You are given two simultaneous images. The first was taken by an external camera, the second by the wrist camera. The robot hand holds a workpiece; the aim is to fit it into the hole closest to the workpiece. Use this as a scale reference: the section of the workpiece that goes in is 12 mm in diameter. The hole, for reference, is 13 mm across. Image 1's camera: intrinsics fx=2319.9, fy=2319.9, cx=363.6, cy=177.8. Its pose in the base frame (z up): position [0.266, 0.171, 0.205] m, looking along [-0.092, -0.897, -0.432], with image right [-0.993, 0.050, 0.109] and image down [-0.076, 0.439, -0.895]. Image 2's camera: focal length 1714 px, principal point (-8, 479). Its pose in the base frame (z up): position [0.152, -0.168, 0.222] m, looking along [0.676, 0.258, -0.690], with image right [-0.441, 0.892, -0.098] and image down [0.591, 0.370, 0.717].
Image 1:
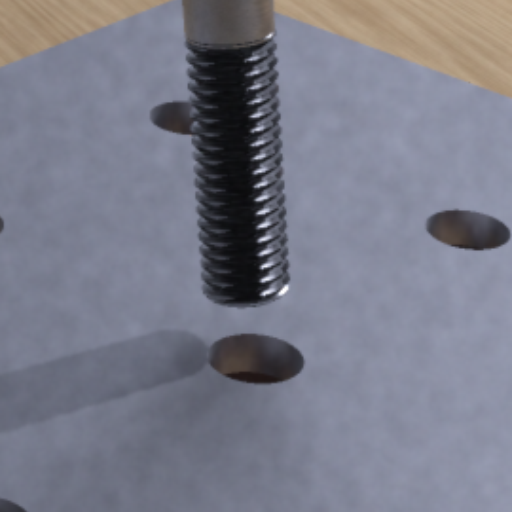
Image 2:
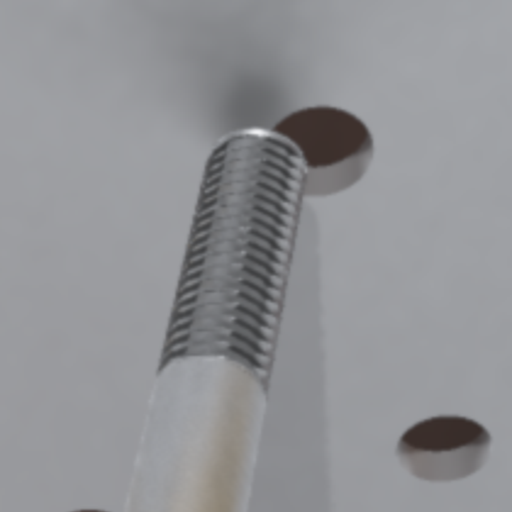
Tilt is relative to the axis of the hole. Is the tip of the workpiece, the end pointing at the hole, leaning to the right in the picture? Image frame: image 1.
Yes

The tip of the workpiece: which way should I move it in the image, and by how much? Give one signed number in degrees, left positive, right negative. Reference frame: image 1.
9°

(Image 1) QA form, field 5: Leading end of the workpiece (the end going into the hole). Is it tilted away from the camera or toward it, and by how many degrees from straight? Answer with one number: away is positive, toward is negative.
-4°

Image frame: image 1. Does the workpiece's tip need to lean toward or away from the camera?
It needs to lean away from the camera.

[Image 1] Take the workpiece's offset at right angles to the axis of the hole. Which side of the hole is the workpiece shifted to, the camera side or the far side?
The far side, 7.4 mm.

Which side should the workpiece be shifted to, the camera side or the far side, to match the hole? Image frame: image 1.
The camera side, 7.4 mm.

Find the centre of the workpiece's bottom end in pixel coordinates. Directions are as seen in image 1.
(246, 290)

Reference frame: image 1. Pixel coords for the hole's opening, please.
(255, 358)

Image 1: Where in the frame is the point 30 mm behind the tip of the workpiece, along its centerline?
(233, 79)

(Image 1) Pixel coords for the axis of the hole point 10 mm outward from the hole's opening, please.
(262, 292)

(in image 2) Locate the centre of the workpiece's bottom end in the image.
(257, 166)

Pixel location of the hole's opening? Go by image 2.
(318, 152)

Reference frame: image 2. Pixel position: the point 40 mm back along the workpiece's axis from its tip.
(204, 422)

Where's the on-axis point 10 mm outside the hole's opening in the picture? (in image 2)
(321, 203)

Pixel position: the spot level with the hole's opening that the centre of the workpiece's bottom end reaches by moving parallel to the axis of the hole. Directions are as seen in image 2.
(256, 136)

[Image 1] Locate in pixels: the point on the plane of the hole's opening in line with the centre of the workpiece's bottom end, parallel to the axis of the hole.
(242, 329)
